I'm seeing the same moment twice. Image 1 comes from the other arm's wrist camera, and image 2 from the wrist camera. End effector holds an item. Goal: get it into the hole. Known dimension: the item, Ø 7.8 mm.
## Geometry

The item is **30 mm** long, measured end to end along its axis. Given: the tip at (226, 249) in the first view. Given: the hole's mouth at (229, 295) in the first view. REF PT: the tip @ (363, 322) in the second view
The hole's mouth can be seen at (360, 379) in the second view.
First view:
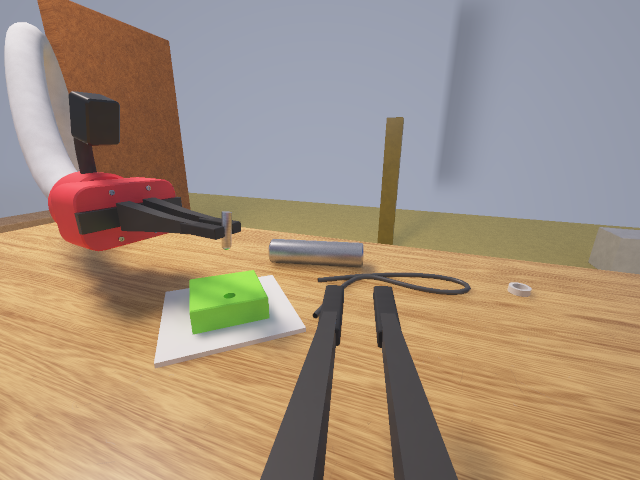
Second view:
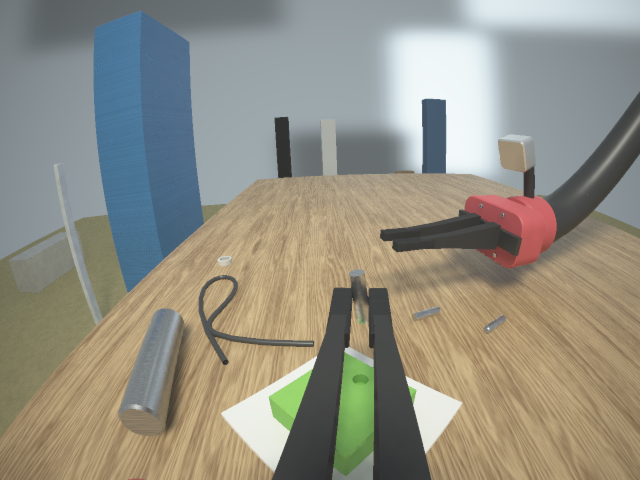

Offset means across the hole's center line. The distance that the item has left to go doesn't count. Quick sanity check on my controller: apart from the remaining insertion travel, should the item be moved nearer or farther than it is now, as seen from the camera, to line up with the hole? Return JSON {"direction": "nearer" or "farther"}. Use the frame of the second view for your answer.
{"direction": "nearer"}

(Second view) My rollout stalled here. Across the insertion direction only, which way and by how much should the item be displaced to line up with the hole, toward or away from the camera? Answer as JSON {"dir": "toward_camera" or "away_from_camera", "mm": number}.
{"dir": "toward_camera", "mm": 1.9}
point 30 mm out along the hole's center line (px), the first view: (226, 262)
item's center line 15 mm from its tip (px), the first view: (226, 231)
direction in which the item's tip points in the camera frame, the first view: [-0.07, 0.98, 0.19]
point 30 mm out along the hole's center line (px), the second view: (361, 341)
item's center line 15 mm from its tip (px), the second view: (360, 298)
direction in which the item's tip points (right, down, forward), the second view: [0.18, 0.93, 0.31]
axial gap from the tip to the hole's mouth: 41.5 mm
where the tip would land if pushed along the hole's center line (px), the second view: (361, 377)
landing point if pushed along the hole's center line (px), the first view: (230, 296)
